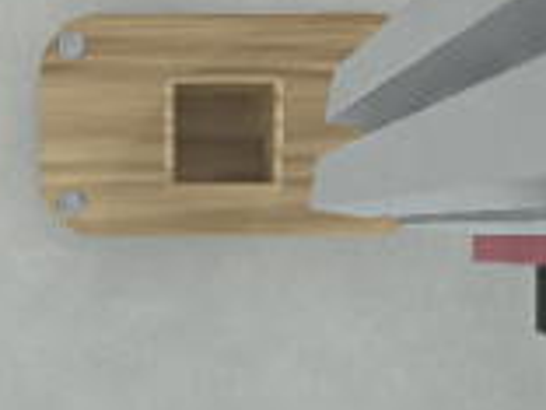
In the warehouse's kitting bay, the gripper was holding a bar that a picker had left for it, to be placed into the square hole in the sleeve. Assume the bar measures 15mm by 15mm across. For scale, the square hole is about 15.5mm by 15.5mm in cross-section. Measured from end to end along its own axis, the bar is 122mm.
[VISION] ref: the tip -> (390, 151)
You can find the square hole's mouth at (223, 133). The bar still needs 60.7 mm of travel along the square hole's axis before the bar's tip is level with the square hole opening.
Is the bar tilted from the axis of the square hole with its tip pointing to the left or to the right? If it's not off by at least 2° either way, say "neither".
neither

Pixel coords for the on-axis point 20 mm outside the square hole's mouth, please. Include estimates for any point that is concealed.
(229, 126)

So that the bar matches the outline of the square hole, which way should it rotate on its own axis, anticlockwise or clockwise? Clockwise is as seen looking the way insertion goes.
Anticlockwise

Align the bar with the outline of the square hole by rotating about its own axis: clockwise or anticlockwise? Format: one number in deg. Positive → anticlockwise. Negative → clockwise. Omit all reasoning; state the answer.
10

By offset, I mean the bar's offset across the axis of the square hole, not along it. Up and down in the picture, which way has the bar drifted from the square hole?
Down

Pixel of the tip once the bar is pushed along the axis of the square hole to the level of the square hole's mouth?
(323, 167)

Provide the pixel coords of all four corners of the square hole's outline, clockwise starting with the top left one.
(172, 83), (274, 82), (274, 184), (172, 184)

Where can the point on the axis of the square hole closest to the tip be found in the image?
(248, 103)

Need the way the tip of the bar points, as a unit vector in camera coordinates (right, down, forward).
[0.05, 0.00, 1.00]

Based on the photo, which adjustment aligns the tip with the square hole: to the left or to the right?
Left

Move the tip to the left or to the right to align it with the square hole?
Left
